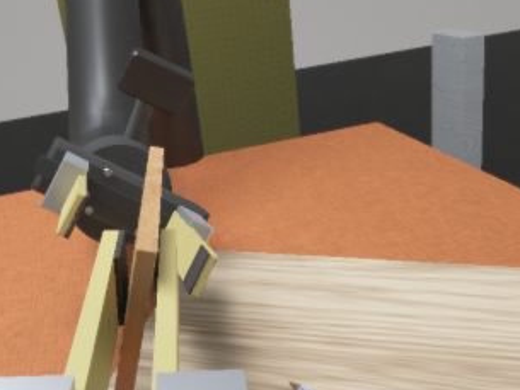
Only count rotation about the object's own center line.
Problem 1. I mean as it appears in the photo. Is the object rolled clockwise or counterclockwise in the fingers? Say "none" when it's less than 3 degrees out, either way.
clockwise

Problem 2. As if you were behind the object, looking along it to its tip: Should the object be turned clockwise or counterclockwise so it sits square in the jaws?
counterclockwise
